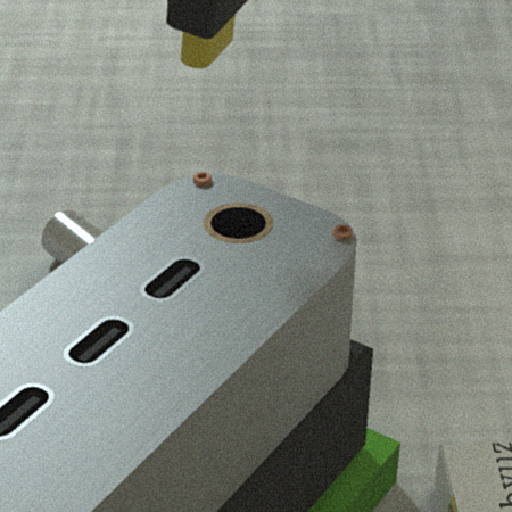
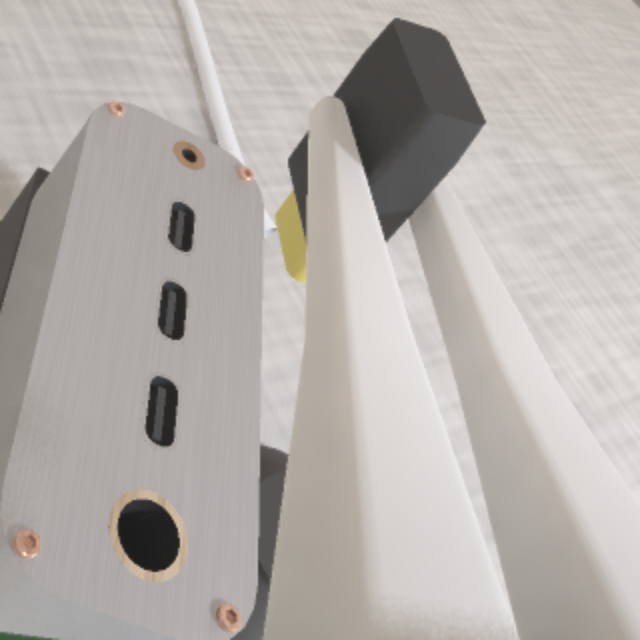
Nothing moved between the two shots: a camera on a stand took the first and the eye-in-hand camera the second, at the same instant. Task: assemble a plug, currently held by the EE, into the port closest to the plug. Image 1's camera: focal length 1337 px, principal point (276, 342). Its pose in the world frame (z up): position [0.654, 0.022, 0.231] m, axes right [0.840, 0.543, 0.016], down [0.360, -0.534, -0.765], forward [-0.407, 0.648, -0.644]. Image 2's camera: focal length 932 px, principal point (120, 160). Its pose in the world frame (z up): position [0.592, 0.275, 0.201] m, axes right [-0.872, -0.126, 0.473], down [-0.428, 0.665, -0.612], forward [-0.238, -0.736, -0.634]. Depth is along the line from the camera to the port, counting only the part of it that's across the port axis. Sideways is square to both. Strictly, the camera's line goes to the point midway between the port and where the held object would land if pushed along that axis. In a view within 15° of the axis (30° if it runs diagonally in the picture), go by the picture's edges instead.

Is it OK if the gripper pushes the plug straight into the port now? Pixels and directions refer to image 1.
Not yet. Swing the plug's back end 6° to the left and 5° further from the camera, pivoting on its leading end. Twist it 10° clockwise, as seen from its back end. Shift the plug 7.4 mm to the left and 2.4 mm further from the camera. Then guide it straight in.
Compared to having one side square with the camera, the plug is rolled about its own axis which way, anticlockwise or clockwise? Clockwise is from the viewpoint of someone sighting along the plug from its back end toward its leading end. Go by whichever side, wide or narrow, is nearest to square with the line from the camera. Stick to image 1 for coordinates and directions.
Clockwise
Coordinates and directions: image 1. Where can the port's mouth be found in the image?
(172, 278)
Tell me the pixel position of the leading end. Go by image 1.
(206, 49)
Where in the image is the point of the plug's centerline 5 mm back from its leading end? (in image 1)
(209, 23)
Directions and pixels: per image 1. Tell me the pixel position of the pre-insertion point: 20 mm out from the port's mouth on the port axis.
(168, 191)
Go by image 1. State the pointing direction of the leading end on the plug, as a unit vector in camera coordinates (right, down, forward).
[-0.12, 0.71, 0.70]
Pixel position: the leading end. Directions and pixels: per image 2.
(296, 246)
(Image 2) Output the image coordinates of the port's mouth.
(162, 410)
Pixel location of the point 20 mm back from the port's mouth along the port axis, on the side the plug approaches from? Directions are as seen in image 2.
(224, 355)
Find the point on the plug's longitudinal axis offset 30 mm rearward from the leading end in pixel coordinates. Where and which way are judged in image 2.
(421, 89)
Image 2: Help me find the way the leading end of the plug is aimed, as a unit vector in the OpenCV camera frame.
[-0.36, 0.67, 0.65]
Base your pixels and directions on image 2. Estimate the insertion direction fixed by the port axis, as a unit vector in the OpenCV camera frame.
[-0.47, 0.61, 0.63]
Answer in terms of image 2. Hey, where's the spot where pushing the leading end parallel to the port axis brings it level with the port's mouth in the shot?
(123, 407)
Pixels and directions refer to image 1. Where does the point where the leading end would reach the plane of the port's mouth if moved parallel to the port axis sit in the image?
(211, 285)
